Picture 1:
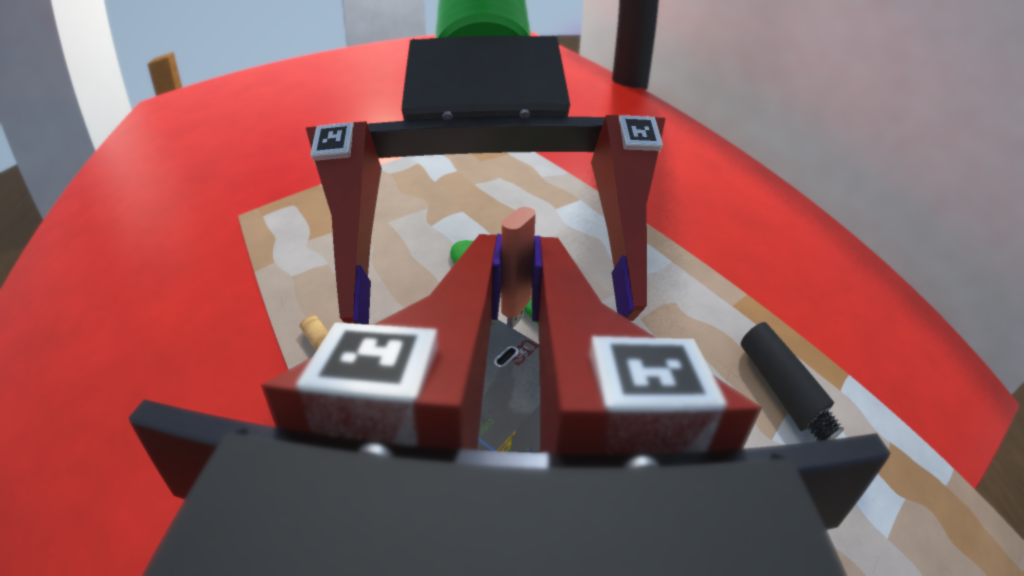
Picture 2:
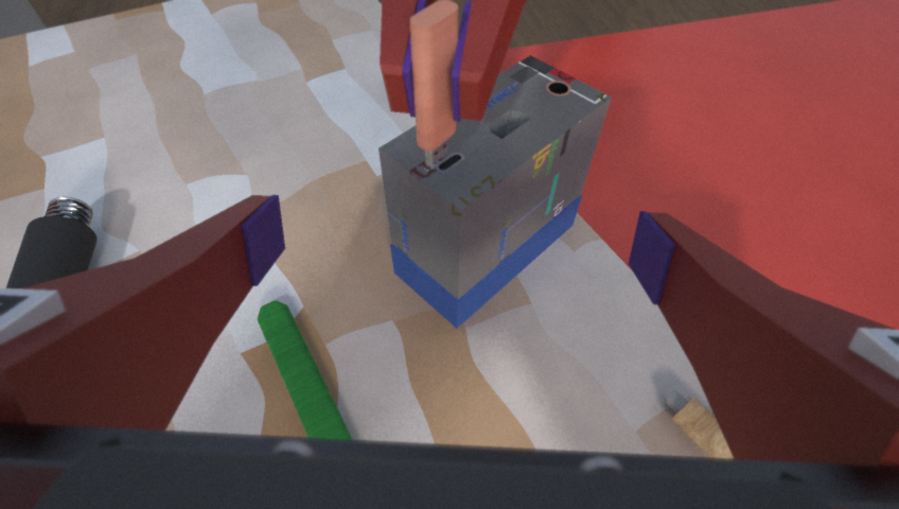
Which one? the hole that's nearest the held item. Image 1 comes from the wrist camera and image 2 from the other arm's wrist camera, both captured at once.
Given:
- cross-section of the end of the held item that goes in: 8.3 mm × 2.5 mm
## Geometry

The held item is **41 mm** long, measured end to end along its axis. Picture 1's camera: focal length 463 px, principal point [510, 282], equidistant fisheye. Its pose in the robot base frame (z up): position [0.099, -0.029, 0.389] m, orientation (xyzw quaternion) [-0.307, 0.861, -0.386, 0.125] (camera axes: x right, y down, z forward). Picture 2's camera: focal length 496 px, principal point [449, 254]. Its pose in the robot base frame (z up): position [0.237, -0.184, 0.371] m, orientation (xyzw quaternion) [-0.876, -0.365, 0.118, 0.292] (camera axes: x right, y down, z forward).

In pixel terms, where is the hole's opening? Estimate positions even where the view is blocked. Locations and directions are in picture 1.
[506, 356]
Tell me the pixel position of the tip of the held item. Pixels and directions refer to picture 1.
[515, 321]
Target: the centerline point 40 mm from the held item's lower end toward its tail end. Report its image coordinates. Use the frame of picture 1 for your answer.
[519, 219]
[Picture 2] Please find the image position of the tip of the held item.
[437, 156]
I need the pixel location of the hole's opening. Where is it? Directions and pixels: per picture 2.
[450, 162]
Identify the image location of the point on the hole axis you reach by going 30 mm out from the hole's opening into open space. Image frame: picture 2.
[450, 73]
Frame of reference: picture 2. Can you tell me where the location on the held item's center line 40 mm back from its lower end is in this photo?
[434, 16]
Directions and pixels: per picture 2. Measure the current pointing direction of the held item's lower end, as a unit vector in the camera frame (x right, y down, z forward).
[-0.01, 0.58, 0.81]
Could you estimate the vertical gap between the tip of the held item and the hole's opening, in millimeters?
8.9 mm
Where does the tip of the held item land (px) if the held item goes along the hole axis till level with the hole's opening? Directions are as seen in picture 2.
[437, 179]
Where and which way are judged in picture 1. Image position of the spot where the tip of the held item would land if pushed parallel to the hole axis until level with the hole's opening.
[514, 338]
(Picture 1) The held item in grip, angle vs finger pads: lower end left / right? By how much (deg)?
right, 0.3 degrees
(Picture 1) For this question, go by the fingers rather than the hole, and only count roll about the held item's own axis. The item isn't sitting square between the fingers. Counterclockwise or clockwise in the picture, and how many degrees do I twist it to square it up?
Counterclockwise, 30.7°
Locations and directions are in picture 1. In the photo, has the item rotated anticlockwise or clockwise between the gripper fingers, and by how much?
It has rotated 30.7° clockwise between the fingers.
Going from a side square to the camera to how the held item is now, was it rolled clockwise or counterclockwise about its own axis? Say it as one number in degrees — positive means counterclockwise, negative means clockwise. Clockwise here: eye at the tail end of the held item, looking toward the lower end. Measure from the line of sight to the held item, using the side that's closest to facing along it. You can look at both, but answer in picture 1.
-30.9
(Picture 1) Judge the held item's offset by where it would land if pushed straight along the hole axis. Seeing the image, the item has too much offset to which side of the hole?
The right
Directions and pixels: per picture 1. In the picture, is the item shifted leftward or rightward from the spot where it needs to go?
It's shifted rightward.
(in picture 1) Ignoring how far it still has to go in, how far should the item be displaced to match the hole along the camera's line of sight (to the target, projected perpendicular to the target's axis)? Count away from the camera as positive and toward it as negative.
-7.9 mm
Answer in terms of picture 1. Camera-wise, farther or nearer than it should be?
Farther
